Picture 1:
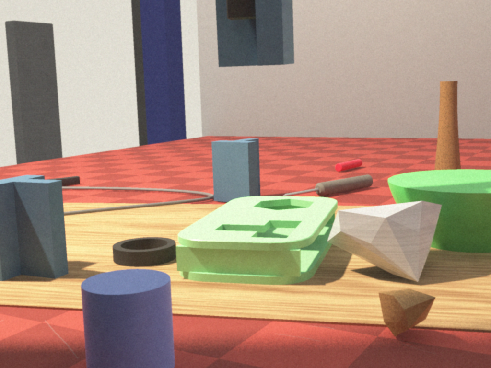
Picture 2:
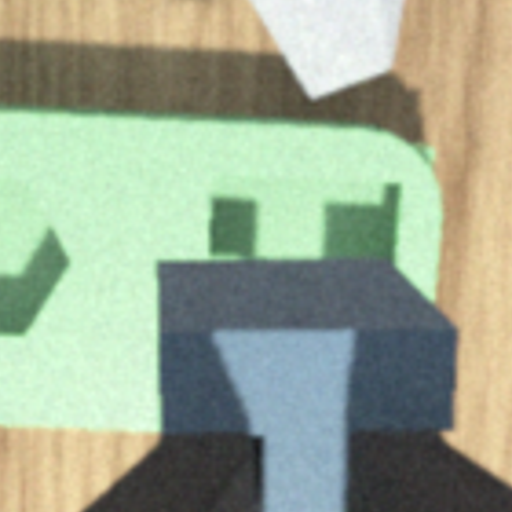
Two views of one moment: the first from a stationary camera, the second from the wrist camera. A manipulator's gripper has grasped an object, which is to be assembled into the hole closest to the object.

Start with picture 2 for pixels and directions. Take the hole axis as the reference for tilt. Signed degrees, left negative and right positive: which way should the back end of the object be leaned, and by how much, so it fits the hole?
-2°
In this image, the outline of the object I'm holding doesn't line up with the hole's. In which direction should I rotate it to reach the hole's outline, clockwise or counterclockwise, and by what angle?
Clockwise, 3°.
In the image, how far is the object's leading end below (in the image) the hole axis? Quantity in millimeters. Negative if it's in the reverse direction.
+0.1
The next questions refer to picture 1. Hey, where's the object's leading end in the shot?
(254, 65)
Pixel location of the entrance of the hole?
(255, 228)
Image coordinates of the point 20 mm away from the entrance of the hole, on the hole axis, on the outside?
(254, 188)
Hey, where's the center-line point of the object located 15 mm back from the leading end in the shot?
(253, 34)
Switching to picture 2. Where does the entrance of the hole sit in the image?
(301, 272)
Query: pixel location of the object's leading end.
(271, 371)
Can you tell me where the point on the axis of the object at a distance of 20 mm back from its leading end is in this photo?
(284, 408)
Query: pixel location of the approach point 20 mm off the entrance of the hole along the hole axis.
(308, 291)
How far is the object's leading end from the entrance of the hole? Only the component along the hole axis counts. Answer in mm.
79.5 mm
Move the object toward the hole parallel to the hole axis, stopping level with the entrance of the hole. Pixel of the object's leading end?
(253, 273)
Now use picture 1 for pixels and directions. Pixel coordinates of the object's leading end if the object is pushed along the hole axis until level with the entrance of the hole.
(259, 223)
